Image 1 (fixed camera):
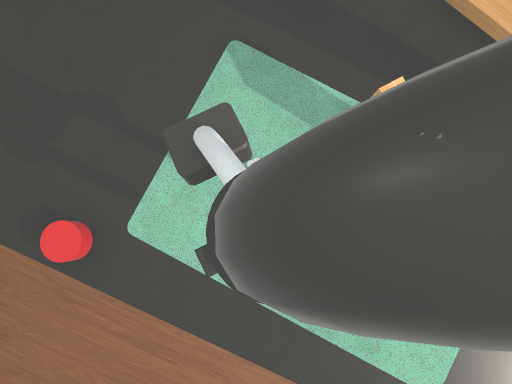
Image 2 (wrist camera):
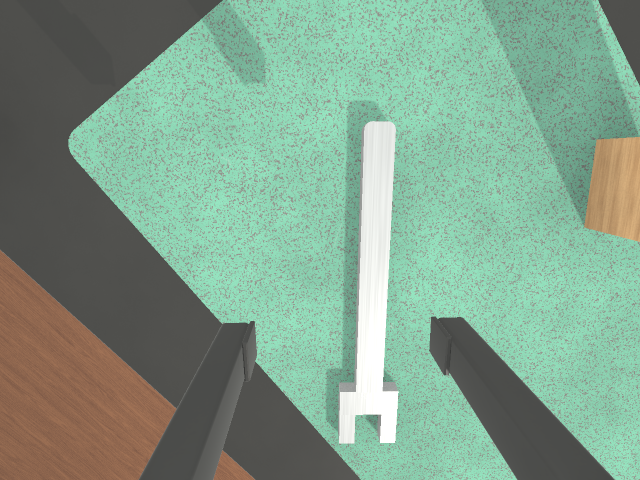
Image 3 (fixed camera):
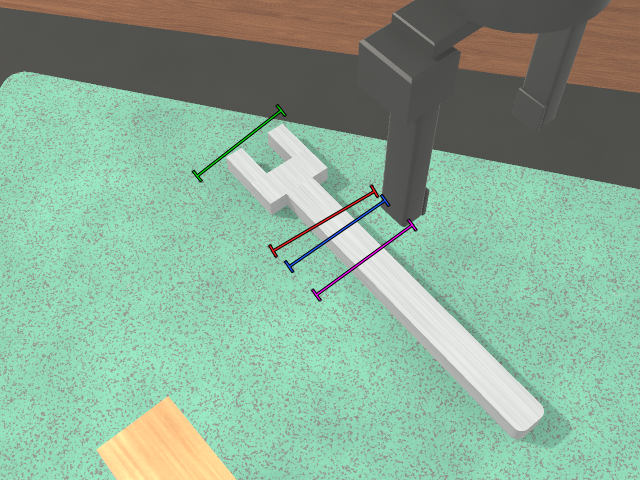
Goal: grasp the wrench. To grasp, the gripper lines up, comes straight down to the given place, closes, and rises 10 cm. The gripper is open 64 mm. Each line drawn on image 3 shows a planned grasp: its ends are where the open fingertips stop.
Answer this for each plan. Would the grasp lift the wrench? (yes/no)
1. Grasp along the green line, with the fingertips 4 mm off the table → no
